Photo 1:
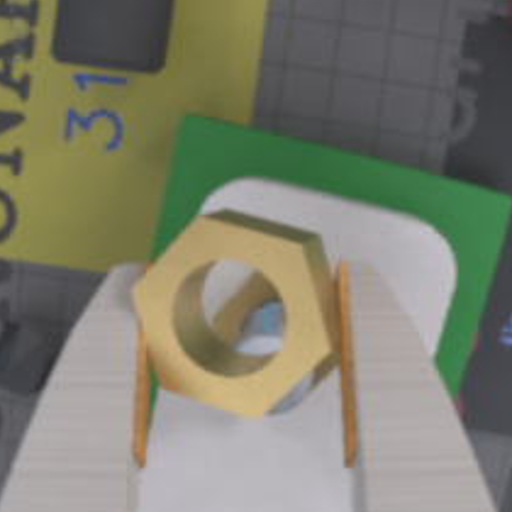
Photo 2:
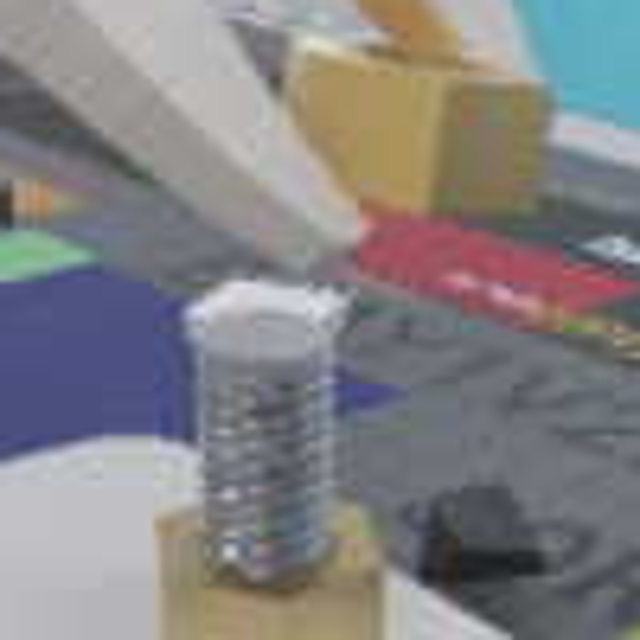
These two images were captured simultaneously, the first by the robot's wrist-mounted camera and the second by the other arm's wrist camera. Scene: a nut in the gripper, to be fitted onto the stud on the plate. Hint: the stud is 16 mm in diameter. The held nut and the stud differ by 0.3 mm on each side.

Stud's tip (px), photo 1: [269, 375]
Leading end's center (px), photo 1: [253, 301]
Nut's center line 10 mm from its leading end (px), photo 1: [235, 314]
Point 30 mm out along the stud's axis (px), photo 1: [255, 433]
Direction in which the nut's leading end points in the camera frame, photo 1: [0.29, -0.23, 0.93]
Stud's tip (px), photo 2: [265, 330]
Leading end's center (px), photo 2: [400, 188]
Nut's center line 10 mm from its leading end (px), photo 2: [415, 93]
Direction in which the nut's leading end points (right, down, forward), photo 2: [-0.18, 0.98, 0.08]
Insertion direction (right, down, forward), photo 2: [-0.08, 0.97, 0.23]
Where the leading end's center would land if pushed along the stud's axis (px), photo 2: [395, 367]
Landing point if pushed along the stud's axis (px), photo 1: [264, 278]
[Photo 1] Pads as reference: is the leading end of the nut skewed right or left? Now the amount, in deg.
16° right
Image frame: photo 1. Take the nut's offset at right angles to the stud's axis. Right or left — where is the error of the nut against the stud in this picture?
Left
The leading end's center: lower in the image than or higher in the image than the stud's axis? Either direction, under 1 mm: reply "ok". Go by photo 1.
Higher
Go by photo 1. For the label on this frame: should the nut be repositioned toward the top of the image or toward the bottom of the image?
Bottom
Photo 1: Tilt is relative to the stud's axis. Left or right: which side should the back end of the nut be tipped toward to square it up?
Right
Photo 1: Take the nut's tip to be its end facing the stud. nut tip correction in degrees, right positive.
-10
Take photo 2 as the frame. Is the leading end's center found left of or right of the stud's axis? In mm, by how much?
14 mm right
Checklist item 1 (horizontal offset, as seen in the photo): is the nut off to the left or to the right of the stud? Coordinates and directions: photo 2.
Right
